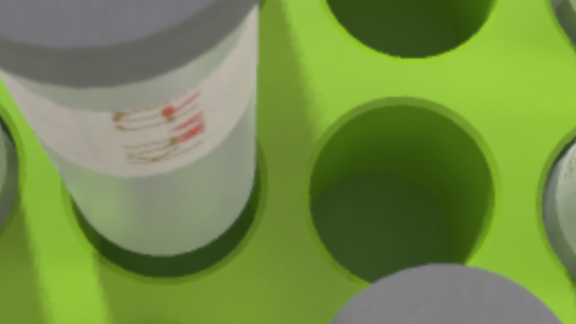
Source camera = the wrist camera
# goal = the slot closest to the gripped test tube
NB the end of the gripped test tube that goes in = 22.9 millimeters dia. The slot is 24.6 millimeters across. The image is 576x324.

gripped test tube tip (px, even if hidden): (162, 165)
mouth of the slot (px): (165, 183)
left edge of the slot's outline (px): (68, 181)
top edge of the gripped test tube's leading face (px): (164, 84)
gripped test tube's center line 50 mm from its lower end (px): (138, 74)
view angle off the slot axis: 10°
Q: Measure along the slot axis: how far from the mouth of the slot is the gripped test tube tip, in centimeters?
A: Hard to tell when looking along the axis: roughly 0.00 to 2.40 cm. A look from the side would settle it.
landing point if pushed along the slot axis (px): (165, 177)
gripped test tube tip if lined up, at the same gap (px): (161, 170)
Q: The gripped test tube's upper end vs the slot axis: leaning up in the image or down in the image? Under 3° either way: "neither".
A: neither
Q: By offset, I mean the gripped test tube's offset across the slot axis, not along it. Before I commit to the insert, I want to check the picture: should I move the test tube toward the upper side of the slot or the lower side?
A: Move it toward the lower side in the picture.
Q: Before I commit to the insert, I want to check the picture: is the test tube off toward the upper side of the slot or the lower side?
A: It's off toward the upper side in the picture.
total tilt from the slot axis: 0°
